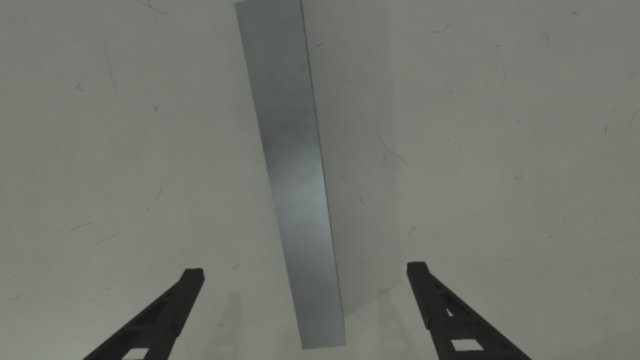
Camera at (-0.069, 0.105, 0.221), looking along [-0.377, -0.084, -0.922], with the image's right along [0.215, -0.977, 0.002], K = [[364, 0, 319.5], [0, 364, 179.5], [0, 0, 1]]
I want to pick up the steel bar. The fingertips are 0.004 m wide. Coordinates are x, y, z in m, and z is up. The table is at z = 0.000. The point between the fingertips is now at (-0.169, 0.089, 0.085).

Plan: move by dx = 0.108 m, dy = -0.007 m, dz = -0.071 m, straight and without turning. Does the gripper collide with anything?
Yes

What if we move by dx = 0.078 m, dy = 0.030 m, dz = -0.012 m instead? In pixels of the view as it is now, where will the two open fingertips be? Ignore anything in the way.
(155, 82) and (385, 74)

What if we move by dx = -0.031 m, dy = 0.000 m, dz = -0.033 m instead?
(215, 282) and (376, 277)
